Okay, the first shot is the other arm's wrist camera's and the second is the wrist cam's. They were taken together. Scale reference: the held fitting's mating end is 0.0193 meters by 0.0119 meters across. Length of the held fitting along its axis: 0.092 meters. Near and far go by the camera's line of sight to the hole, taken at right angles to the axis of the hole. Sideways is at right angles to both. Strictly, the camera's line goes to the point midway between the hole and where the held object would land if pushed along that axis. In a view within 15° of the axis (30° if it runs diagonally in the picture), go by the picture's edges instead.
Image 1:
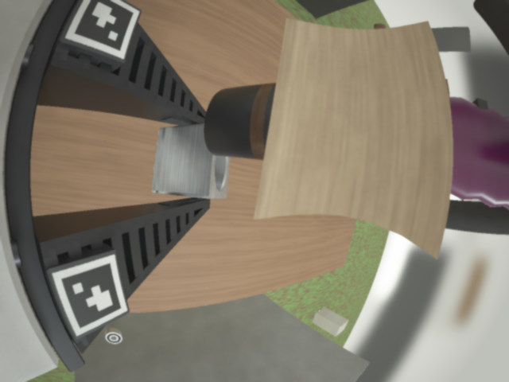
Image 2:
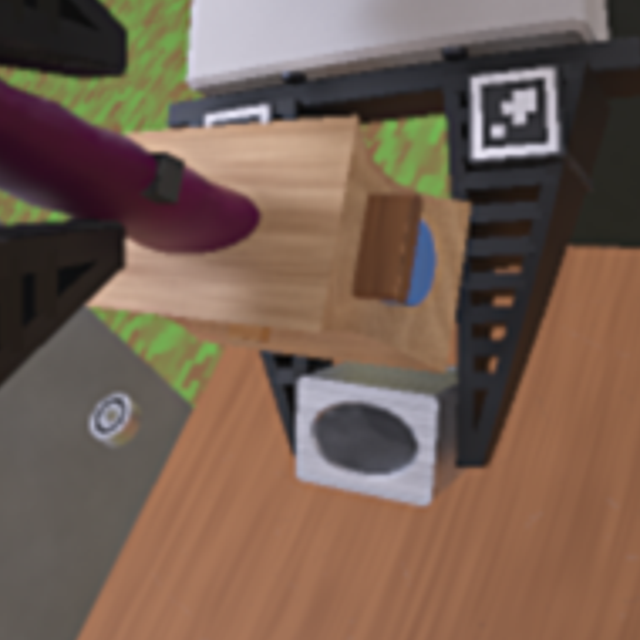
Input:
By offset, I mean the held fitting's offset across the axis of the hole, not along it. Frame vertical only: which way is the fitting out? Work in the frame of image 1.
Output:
Toward the top
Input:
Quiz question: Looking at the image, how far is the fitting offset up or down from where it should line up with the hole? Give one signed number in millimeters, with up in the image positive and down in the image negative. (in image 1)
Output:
+13.9 mm
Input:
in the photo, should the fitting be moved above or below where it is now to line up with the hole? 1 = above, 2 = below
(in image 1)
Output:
2
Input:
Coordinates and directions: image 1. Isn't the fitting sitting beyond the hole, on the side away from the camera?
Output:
No
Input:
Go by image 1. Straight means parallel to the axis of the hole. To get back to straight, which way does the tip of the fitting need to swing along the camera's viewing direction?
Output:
Toward the camera
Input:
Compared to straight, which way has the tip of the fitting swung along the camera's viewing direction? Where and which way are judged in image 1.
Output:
Away from the camera
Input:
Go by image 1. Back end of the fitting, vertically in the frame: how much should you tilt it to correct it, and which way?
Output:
2°, up
